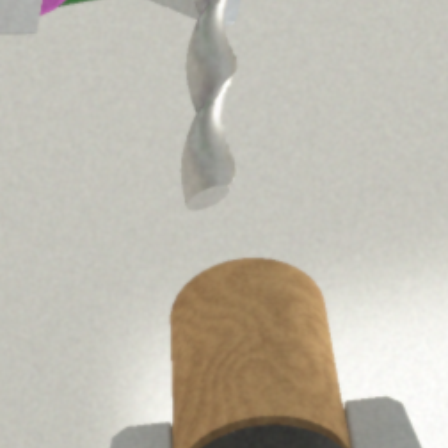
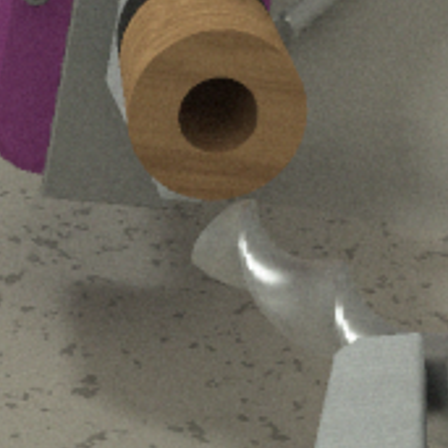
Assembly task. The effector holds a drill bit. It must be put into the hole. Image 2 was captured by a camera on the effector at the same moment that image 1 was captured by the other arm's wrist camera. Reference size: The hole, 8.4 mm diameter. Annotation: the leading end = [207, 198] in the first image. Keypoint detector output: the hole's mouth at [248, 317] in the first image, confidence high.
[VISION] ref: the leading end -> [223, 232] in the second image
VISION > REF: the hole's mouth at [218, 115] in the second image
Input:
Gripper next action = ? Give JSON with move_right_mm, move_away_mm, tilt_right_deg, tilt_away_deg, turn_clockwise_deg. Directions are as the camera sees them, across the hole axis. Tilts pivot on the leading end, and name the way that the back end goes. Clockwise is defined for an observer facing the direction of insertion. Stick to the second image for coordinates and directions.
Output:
{"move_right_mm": 2.5, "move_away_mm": -3.2, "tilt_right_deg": -17, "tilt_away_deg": -2, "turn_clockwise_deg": 0}
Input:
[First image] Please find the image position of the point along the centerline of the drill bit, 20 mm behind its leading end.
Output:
[211, 87]
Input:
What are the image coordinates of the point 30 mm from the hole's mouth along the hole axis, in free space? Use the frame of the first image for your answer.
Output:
[233, 168]
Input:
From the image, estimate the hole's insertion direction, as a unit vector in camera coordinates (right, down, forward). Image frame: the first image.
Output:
[0.12, 0.55, -0.83]
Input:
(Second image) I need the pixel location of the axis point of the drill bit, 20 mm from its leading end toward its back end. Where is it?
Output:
[313, 297]
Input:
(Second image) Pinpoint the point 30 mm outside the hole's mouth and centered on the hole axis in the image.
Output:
[247, 211]
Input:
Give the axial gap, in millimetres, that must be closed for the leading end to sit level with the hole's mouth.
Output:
25.1 mm
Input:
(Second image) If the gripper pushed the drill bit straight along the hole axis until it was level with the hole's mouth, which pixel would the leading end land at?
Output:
[202, 149]
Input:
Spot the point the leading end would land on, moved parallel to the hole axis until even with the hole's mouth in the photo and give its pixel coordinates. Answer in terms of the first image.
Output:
[216, 326]
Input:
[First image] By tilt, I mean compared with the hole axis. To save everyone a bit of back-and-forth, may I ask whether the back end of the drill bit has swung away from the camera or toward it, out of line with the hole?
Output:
Toward
